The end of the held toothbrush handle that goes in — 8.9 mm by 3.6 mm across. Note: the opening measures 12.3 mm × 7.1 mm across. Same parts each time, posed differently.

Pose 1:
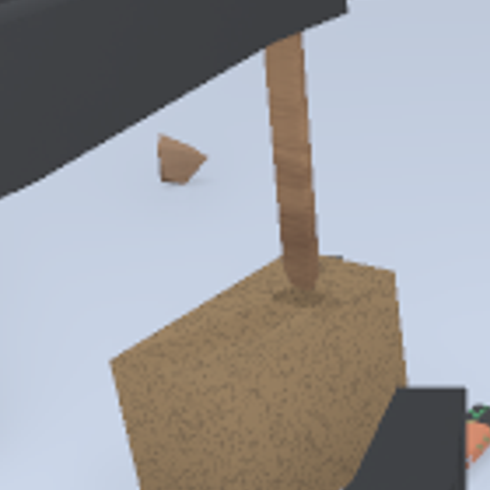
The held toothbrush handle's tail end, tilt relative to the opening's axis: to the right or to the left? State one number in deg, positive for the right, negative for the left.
3.6
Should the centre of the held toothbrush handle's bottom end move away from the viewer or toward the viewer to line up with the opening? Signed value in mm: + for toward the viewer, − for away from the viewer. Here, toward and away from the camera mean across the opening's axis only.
4
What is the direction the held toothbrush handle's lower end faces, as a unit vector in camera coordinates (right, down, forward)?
[0.00, 0.86, 0.51]

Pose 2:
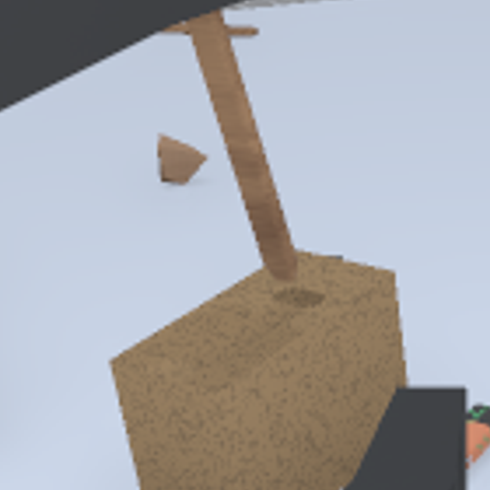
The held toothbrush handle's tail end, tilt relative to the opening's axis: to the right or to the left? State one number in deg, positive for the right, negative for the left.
-7.5
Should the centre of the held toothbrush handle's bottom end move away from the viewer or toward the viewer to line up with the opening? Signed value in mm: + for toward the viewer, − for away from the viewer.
-4
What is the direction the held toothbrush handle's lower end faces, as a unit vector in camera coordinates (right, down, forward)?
[0.20, 0.86, 0.48]

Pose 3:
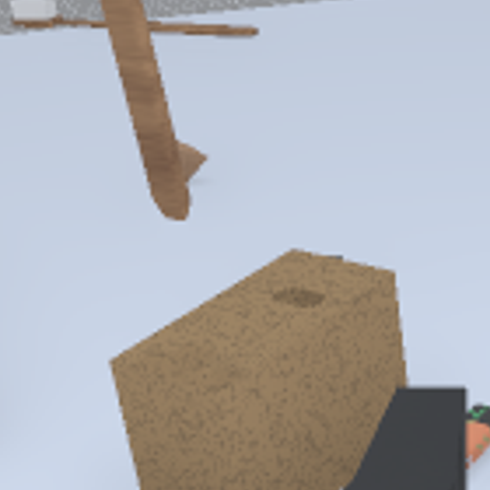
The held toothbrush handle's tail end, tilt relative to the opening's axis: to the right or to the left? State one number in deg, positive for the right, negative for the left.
-2.7
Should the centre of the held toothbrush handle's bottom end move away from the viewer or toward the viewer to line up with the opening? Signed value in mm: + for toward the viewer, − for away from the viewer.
-12
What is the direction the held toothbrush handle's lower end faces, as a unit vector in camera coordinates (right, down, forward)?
[0.11, 0.85, 0.51]

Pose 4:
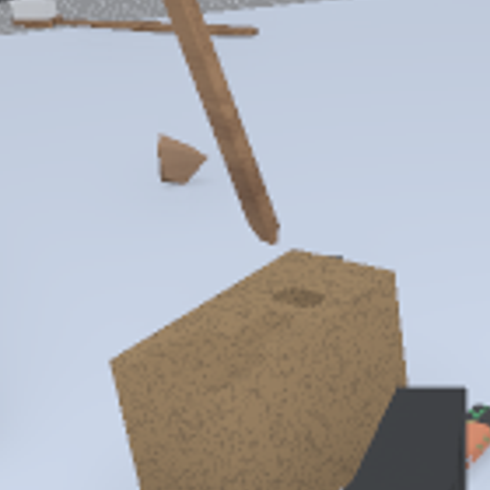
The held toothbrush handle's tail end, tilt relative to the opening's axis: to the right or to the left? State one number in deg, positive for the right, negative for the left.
-9.8
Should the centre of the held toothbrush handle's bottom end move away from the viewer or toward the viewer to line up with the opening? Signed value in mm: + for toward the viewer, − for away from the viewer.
-6
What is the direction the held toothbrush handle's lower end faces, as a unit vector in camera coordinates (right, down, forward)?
[0.22, 0.80, 0.56]

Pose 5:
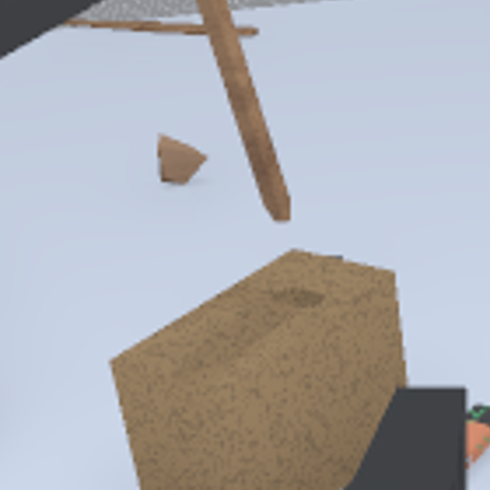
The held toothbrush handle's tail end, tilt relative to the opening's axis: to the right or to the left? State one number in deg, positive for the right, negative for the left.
-8.7
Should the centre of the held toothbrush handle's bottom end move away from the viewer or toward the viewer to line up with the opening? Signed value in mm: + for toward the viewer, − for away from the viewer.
2
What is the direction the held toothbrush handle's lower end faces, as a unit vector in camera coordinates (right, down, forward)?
[0.25, 0.90, 0.35]
